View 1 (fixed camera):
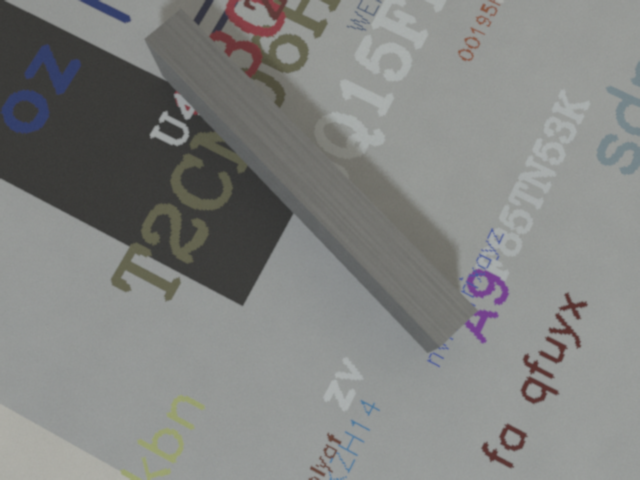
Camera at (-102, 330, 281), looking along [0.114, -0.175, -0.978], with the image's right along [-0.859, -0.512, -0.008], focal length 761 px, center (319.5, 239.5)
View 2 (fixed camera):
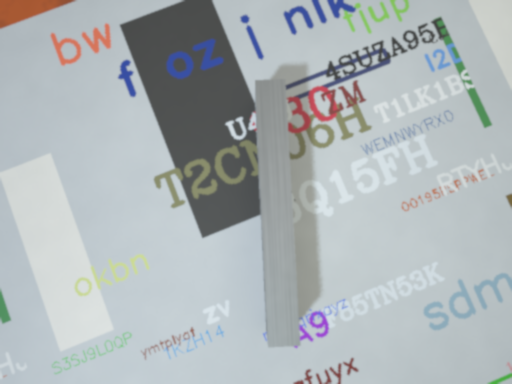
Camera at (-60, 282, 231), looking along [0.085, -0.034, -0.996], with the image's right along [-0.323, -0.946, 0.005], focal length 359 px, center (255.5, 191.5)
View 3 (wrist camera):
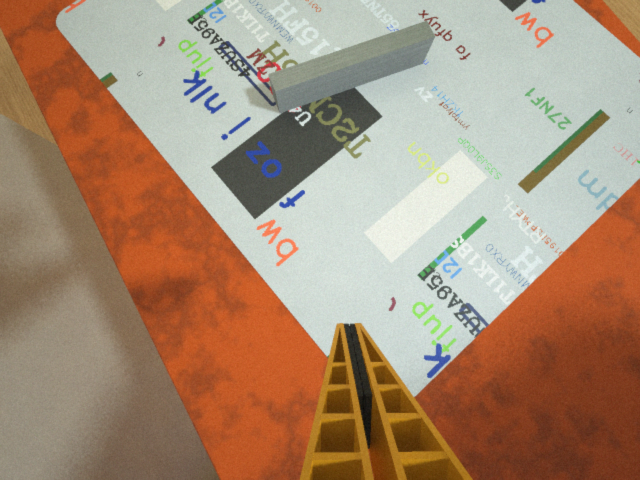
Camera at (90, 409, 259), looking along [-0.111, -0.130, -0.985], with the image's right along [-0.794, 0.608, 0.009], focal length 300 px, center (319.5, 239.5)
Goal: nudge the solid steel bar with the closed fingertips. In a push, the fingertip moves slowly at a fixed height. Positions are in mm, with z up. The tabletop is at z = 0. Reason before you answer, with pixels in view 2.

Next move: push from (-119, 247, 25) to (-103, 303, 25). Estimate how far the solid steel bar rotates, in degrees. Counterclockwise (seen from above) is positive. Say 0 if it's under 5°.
Center of mass: (275, 209)
Path: (346, 303) to (244, 308)
Looking along the push, its line passes 55 mm left of the center of mass.
Pushing on the left turns it clockwise.
Answer: -27
